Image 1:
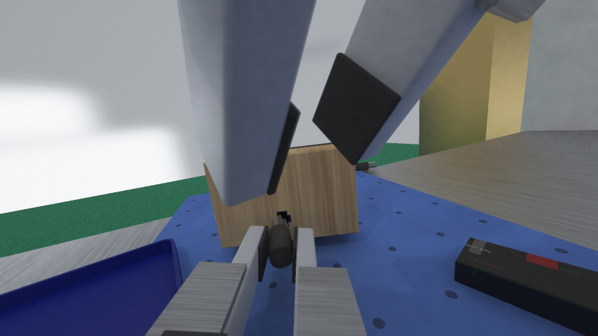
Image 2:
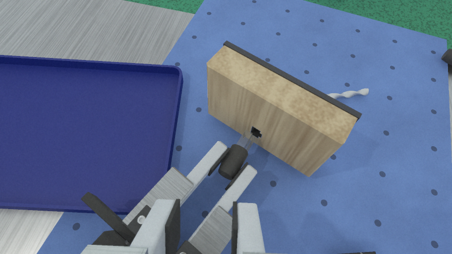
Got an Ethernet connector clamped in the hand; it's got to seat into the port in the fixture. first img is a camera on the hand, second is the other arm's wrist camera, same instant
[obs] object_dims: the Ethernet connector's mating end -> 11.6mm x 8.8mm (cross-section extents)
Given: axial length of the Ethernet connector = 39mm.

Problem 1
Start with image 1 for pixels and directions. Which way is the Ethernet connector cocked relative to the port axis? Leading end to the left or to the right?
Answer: Left
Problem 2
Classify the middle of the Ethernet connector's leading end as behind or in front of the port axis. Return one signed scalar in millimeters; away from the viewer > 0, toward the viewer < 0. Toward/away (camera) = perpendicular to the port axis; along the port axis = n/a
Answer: 1.1
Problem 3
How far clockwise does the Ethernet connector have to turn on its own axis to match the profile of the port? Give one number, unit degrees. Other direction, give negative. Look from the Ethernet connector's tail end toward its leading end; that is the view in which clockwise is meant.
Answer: 9.3
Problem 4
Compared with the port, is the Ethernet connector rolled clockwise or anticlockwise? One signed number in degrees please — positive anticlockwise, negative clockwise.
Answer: 9.3
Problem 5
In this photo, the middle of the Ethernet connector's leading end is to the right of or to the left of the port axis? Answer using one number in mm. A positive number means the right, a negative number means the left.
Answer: -2.6
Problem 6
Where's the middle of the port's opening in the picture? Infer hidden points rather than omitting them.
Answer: x=282, y=219
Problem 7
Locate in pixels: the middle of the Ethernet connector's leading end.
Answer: x=278, y=223
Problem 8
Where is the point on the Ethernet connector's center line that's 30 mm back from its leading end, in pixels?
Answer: x=280, y=248
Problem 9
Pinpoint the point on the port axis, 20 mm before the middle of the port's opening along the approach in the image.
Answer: x=281, y=233
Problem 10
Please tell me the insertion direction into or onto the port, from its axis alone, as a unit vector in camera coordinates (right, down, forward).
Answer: [-0.02, -0.21, 0.98]
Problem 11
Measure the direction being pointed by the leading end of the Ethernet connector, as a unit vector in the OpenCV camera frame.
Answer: [-0.12, -0.21, 0.97]
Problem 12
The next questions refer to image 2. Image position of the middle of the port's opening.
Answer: x=255, y=132
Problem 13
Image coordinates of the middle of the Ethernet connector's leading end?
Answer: x=249, y=134
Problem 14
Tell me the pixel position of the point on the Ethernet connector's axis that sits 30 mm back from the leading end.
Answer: x=230, y=165
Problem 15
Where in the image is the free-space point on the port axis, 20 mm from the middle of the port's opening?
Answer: x=241, y=150
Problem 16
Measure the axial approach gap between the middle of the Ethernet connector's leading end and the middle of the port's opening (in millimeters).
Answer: 4.8 mm
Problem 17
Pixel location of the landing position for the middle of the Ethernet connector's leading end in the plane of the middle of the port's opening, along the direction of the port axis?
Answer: x=252, y=130
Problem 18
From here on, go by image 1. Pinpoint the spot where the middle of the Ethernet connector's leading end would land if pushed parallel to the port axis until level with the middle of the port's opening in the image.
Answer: x=279, y=220
